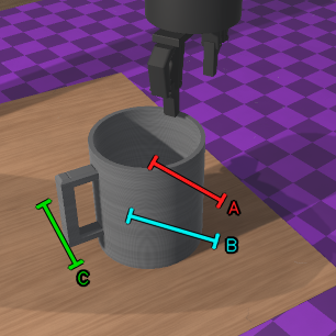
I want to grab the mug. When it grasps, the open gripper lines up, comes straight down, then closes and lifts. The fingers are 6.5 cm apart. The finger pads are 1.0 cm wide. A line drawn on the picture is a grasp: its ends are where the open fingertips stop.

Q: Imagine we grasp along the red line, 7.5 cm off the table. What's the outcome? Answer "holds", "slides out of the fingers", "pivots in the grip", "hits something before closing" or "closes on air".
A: holds
